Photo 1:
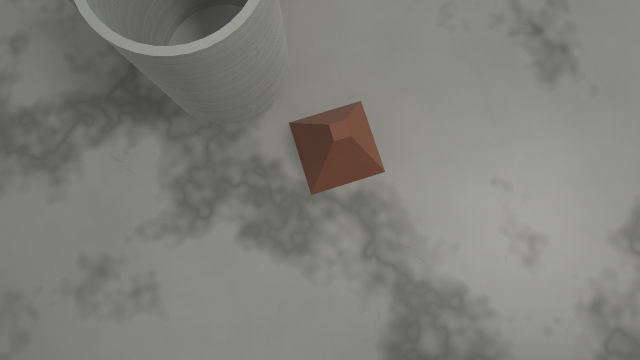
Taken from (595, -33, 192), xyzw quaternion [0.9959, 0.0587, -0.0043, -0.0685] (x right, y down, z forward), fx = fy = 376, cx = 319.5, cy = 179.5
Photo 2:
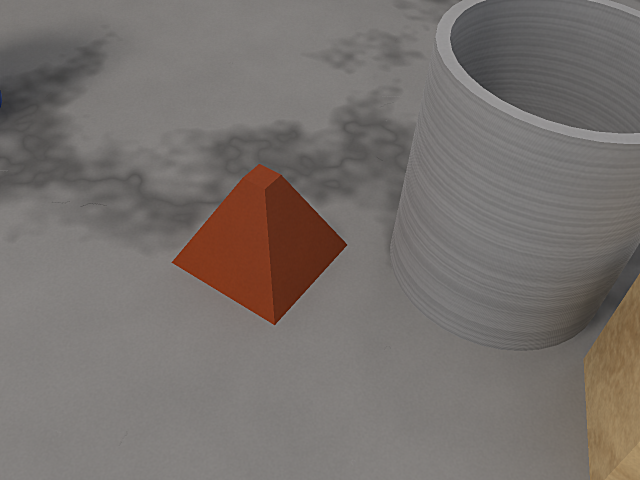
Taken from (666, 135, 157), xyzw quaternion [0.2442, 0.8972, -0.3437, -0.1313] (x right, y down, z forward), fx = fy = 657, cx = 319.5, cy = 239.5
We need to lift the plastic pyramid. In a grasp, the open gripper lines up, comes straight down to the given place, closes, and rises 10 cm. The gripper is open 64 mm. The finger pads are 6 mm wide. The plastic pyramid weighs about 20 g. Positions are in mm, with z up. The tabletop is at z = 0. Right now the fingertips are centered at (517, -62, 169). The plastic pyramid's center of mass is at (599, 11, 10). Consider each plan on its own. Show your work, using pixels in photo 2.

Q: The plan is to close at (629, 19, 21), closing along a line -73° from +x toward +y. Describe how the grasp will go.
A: Open fingertips: (104, 203) and (261, 329)
Their height above the table: 21 mm
Way in: clear.
Between the pads: nothing. They close 18 mm to the side of it.
Answer: The fingers miss it, and close on air.

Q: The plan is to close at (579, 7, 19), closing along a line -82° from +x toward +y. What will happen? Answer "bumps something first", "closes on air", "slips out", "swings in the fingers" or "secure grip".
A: Open fingertips: (251, 130) and (381, 242)
Their height above the table: 19 mm
Way in: a finger hits the mug at (458, 80).
Answer: bumps something first
